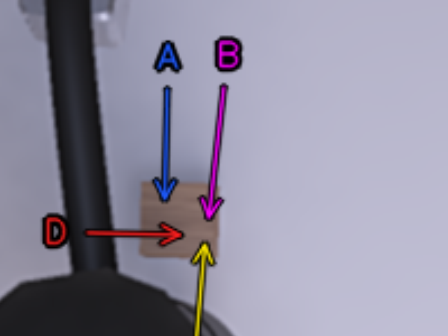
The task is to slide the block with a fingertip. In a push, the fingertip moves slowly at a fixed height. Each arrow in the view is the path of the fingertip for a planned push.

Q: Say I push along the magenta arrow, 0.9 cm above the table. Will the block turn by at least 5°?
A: Yes.
